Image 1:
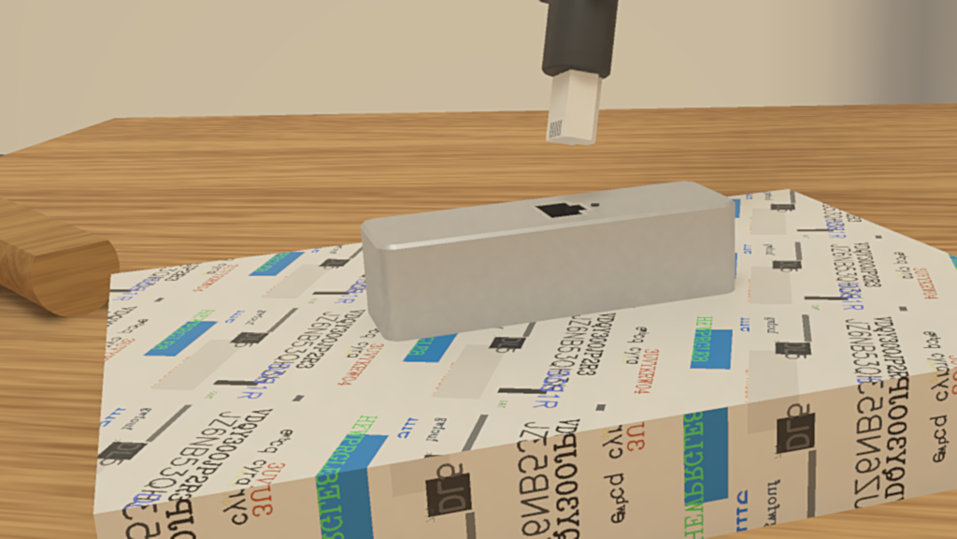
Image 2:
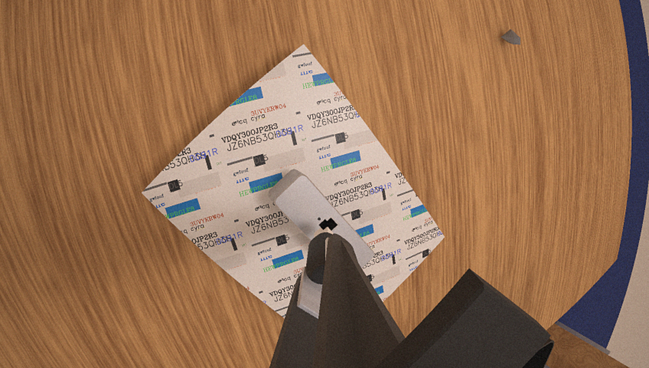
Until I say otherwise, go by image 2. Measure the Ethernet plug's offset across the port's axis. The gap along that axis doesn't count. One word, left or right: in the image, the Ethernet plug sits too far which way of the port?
left
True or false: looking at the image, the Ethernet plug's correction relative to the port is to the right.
True
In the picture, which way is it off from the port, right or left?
left
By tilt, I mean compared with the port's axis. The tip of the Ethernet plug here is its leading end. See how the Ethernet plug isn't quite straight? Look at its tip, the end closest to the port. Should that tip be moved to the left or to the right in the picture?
Left
